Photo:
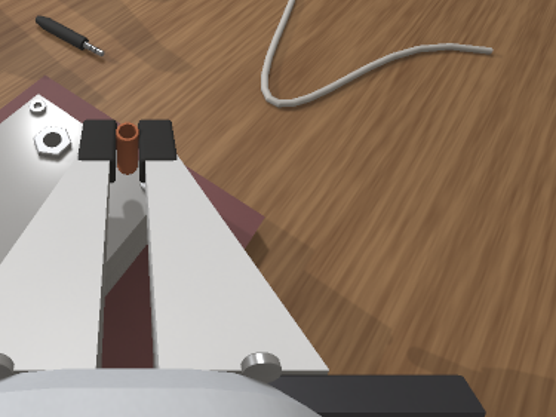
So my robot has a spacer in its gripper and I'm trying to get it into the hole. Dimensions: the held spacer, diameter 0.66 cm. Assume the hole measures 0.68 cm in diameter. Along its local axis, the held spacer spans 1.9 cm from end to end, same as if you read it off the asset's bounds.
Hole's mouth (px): (52, 139)
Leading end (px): (127, 165)
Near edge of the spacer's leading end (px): (128, 174)
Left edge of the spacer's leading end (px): (117, 166)
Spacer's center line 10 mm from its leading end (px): (127, 149)
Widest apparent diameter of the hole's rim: 19 px
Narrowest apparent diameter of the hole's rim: 15 px
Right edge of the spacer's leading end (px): (137, 165)
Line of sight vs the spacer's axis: 31°
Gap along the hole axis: 9 mm
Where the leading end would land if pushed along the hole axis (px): (126, 180)

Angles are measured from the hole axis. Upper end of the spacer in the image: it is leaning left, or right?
left

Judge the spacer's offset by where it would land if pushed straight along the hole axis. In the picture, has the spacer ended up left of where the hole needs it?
No

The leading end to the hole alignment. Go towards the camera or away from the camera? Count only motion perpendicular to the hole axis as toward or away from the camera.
Away

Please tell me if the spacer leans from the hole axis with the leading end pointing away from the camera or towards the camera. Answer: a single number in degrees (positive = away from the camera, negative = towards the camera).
2

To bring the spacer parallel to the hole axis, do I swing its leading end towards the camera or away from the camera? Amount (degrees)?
2° towards
